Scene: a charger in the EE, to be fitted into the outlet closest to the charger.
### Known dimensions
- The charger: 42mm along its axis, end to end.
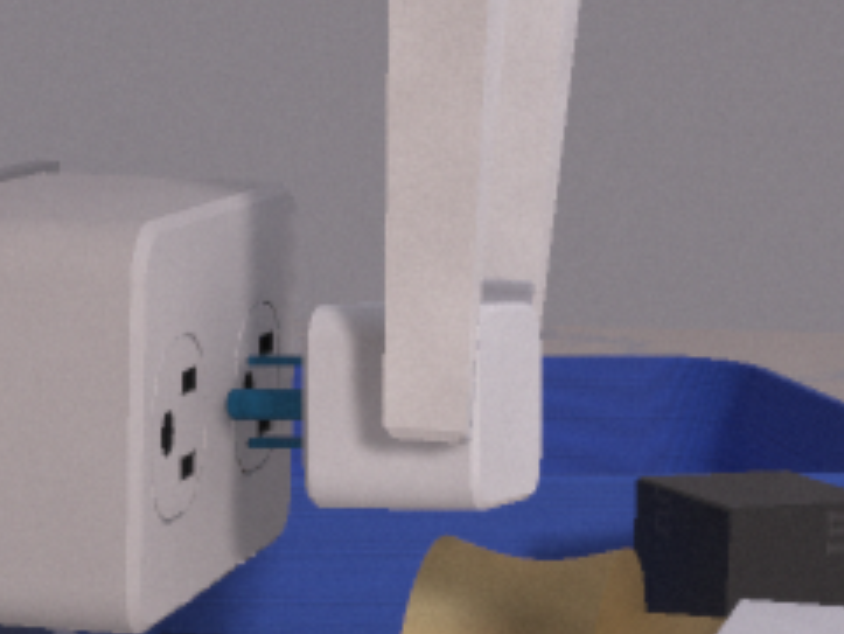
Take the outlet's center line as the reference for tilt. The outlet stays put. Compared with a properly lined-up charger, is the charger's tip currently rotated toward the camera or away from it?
The tip is rotated 4° away from the camera.

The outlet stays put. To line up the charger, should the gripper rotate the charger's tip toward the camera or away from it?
Rotate the tip 4° toward the camera.

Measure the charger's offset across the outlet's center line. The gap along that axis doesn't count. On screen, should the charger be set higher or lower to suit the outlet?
higher

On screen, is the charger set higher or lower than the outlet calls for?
lower

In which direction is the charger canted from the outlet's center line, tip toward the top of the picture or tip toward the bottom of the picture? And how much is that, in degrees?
down, 3°

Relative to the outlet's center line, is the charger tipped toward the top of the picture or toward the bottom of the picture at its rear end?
up

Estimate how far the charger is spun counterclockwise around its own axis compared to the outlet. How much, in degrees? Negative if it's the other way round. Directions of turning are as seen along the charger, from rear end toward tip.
-5

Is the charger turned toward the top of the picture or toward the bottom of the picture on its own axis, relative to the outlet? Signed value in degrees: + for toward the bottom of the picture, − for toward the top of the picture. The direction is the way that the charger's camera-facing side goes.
-5

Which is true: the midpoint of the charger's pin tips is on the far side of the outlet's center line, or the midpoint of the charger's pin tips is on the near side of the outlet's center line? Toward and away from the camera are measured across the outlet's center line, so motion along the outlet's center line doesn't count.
near side
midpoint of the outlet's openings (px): (257, 387)
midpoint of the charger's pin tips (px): (242, 402)
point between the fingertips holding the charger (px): (458, 439)
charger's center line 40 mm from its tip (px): (495, 404)
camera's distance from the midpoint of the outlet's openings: 55.2 cm
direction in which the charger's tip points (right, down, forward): [-0.93, -0.02, 0.36]
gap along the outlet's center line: 1.7 mm
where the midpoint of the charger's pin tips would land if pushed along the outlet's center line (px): (231, 402)
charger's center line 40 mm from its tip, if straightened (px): (499, 417)
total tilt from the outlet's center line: 5°
